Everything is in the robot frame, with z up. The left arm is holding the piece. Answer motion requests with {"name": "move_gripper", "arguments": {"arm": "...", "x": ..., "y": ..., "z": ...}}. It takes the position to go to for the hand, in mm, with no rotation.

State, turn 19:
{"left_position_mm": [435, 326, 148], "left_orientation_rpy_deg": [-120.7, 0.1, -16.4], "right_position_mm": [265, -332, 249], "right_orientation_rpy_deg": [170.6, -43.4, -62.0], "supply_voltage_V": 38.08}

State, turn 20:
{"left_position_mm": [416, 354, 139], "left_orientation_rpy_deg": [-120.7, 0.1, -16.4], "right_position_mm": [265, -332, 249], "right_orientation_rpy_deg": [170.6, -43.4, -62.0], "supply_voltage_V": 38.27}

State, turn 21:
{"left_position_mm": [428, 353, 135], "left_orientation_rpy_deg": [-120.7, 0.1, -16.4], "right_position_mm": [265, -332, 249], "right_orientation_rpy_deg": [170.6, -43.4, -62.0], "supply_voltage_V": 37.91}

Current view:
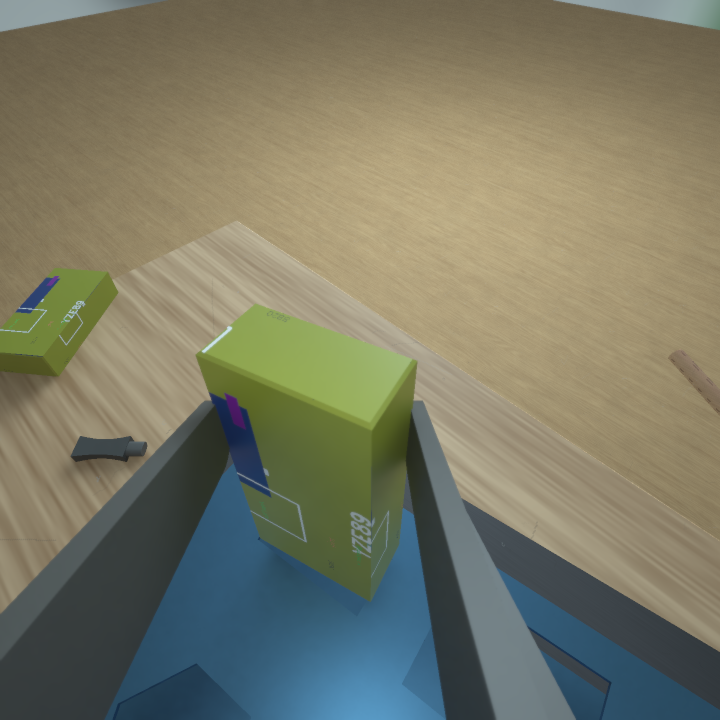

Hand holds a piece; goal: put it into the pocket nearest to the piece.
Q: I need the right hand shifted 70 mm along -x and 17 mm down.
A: {"name": "move_gripper", "arguments": {"arm": "right", "x": 195, "y": -332, "z": 232}}
